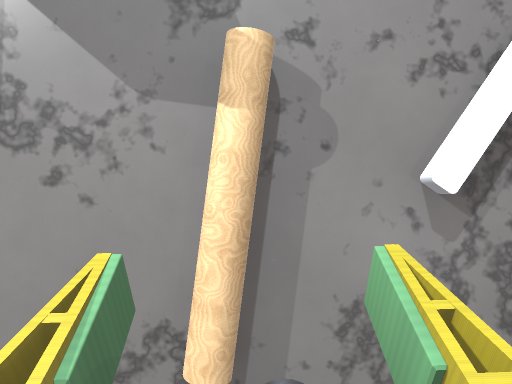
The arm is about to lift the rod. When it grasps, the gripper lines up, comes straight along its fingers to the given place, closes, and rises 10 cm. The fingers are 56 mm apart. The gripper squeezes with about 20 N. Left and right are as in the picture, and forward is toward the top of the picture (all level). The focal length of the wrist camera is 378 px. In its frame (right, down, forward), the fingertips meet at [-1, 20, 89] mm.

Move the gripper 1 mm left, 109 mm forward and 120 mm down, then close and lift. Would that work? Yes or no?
No
